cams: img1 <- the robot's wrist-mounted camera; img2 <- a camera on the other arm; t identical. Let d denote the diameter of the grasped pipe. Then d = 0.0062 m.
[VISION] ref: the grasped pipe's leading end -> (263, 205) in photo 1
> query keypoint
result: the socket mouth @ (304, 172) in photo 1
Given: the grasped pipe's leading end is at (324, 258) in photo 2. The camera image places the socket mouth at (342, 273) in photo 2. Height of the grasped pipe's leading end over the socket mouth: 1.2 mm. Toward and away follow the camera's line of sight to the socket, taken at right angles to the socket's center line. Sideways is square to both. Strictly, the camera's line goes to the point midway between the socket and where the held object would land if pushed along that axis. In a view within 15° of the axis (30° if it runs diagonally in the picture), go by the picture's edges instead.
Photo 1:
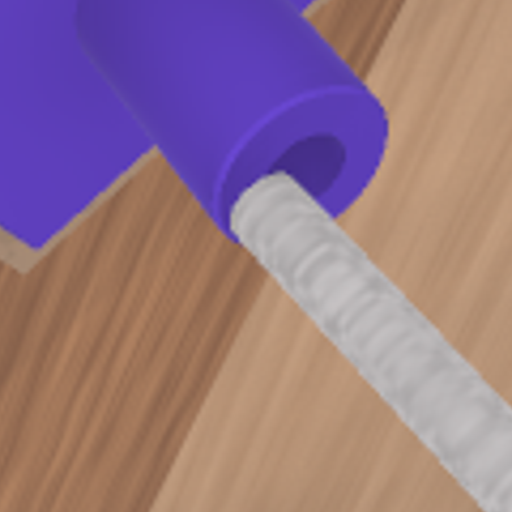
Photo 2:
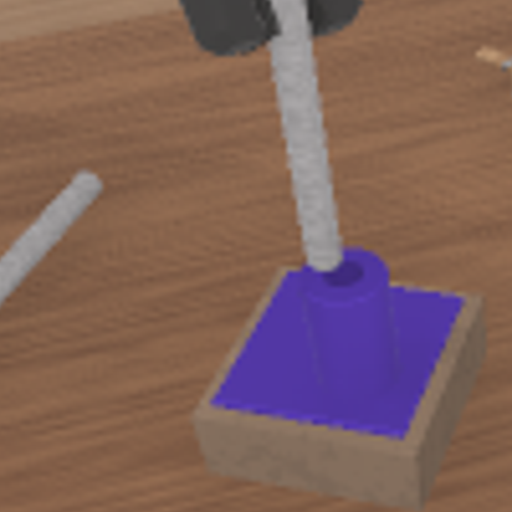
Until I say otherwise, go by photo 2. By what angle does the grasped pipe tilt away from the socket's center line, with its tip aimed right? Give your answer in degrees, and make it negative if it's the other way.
-1
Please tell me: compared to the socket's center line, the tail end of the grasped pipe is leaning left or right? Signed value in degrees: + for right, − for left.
1
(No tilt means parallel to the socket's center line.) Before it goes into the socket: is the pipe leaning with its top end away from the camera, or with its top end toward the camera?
toward
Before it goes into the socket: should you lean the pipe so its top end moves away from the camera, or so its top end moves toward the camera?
away
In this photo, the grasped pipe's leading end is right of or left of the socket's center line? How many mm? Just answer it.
left, 2.7 mm
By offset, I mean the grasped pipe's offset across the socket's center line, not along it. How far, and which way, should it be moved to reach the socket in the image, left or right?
2.7 mm right
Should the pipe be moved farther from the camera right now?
No
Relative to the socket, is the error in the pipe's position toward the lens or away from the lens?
Away from the lens
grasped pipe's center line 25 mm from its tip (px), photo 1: (472, 431)
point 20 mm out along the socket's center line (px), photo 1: (449, 348)
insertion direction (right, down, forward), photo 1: [-0.56, -0.69, 0.46]
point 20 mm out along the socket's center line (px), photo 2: (326, 174)
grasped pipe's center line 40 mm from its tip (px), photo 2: (291, 54)
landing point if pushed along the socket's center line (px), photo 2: (325, 263)
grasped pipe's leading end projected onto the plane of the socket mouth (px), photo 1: (255, 195)
